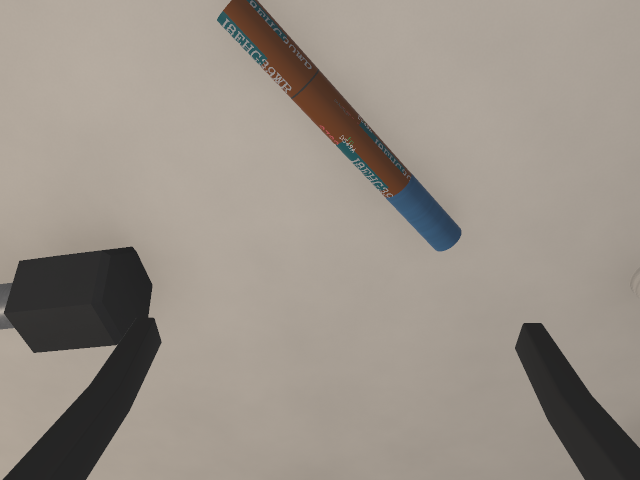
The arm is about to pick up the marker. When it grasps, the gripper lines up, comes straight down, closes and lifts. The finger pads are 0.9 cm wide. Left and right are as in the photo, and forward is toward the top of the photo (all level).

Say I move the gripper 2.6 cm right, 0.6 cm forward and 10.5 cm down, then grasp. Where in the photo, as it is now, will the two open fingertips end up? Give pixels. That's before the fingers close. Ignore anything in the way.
(294, 153) and (497, 153)

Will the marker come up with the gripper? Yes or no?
Yes
